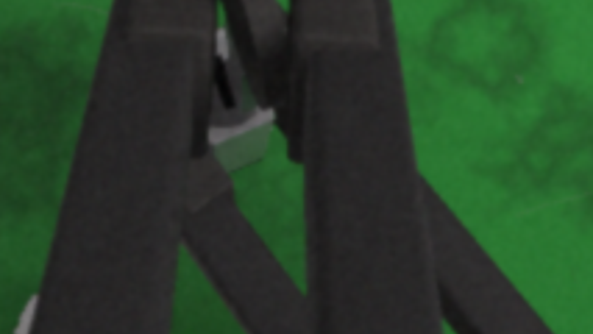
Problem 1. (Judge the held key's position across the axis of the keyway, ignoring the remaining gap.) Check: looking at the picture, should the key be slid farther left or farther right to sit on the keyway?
Farther left

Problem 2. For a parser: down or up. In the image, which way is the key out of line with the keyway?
down

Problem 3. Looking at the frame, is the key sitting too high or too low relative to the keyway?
Too low

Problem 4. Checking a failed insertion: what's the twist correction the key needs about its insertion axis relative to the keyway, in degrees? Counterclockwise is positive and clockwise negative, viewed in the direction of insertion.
5°

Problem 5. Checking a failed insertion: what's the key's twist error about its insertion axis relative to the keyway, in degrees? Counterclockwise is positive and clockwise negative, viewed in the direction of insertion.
-5°
